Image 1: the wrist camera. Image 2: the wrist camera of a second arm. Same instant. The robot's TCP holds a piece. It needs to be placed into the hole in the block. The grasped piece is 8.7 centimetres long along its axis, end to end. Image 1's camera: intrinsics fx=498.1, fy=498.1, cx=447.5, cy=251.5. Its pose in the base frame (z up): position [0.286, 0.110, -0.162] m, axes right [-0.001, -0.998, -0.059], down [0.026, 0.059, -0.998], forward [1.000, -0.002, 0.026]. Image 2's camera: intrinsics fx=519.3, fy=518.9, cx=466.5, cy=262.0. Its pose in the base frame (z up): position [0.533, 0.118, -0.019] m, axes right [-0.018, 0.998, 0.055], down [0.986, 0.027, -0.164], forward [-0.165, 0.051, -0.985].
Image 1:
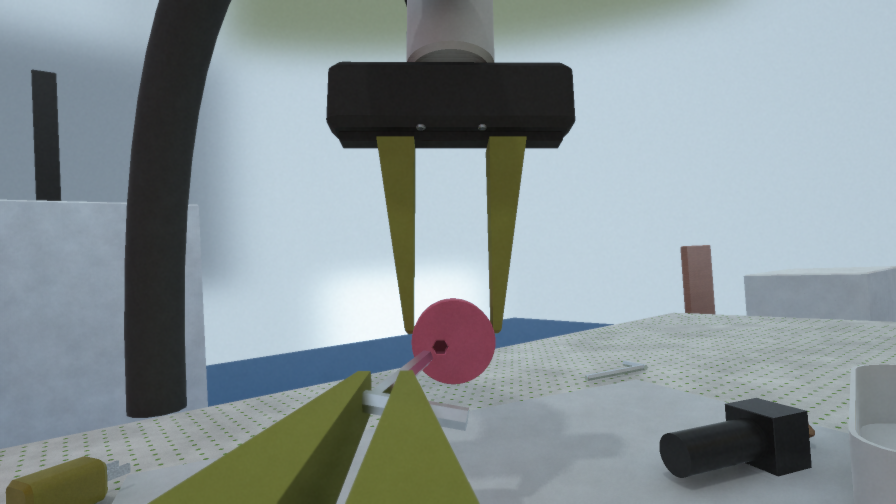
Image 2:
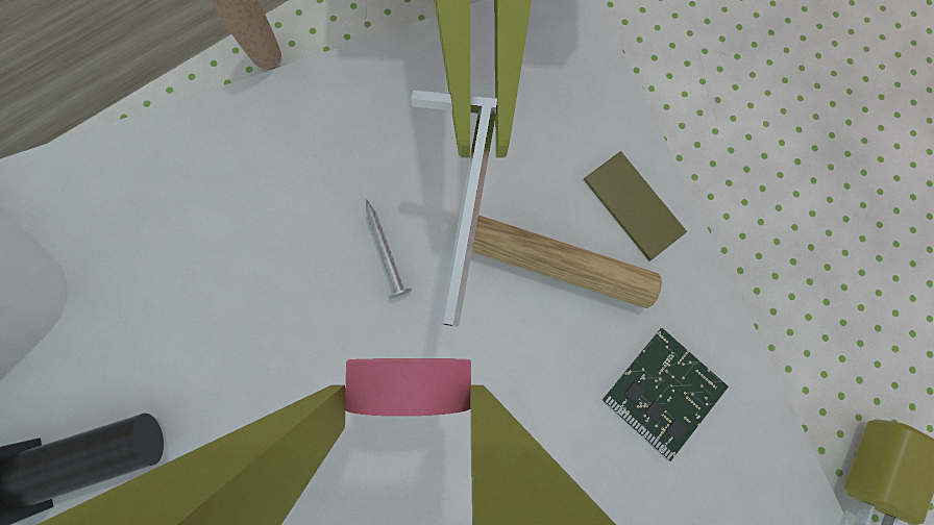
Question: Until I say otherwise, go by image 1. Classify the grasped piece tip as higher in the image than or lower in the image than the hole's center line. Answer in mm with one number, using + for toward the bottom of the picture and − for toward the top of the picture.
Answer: 2.8
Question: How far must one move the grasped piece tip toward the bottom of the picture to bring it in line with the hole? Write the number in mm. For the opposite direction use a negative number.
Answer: -2.8
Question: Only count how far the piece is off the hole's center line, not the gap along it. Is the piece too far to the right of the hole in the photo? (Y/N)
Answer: N
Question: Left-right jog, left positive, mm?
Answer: -6.7 mm
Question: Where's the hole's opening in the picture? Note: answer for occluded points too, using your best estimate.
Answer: (440, 347)
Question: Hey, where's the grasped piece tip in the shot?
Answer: (426, 357)
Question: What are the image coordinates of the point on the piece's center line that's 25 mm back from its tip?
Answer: (415, 366)
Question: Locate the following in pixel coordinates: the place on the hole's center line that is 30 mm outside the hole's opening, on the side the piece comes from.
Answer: (440, 358)
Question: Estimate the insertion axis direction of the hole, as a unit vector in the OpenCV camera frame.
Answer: [-0.02, 0.03, 1.00]
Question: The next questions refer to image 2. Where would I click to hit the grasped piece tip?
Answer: (449, 325)
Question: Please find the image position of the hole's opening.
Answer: (429, 359)
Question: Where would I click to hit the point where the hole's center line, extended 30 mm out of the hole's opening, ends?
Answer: (430, 273)
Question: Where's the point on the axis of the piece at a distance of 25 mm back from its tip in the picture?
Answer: (461, 257)
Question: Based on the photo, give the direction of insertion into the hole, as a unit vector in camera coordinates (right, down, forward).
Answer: [0.00, 0.99, -0.16]
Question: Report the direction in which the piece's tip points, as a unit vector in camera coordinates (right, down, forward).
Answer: [-0.17, 0.97, -0.15]
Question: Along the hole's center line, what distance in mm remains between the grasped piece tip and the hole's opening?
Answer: 11.7 mm
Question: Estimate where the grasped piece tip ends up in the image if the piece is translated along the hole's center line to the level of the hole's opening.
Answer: (449, 359)
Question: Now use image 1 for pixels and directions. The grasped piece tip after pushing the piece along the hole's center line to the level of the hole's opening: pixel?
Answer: (427, 352)
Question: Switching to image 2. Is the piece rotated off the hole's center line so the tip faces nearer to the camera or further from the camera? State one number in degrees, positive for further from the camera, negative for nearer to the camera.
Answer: 1
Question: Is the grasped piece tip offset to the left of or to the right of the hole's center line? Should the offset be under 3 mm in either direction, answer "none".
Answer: right
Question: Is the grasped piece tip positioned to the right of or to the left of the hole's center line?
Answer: right
